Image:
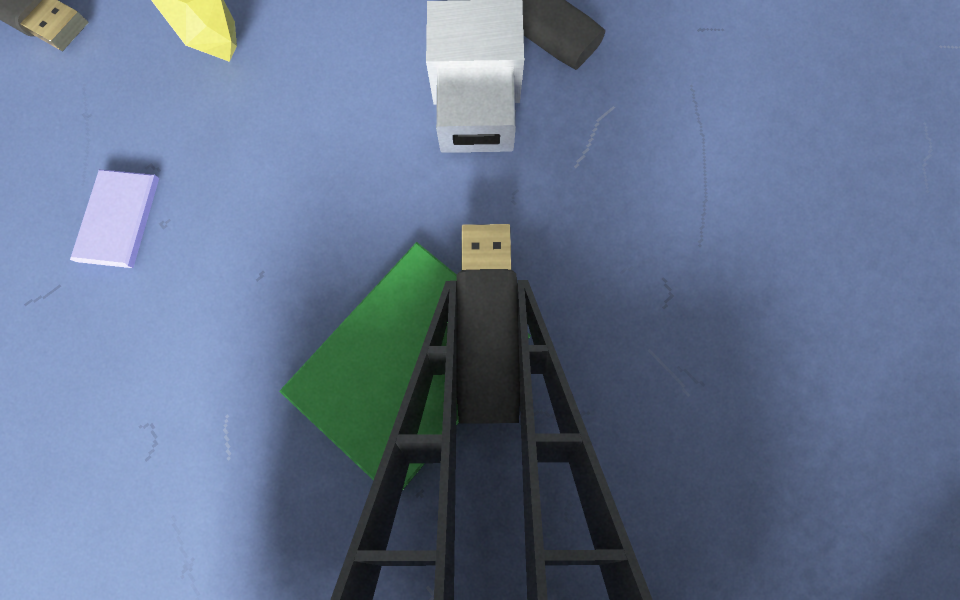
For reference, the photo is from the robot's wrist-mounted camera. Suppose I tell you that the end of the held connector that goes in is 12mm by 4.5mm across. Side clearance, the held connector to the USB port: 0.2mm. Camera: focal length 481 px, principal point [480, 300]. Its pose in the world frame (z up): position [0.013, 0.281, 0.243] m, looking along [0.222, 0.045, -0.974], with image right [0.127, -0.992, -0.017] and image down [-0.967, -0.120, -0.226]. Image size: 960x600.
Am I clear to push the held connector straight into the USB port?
Not yet. Move the held connector 2 mm left. Then push it straight in.
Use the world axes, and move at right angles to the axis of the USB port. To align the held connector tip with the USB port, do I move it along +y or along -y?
+y
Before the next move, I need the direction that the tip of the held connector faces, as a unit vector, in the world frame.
[0.99, 0.14, 0.00]
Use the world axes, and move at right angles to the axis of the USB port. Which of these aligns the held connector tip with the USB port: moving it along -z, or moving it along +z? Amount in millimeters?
0 mm
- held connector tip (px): [485, 227]
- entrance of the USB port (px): [476, 139]
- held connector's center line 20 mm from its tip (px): [487, 305]
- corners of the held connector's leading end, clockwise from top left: [461, 224], [510, 223], [509, 230], [462, 231]
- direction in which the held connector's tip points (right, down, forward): [-0.01, -0.97, 0.23]
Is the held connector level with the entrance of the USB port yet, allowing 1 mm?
no
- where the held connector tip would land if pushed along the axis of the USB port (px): [484, 138]
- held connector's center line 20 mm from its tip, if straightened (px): [486, 305]
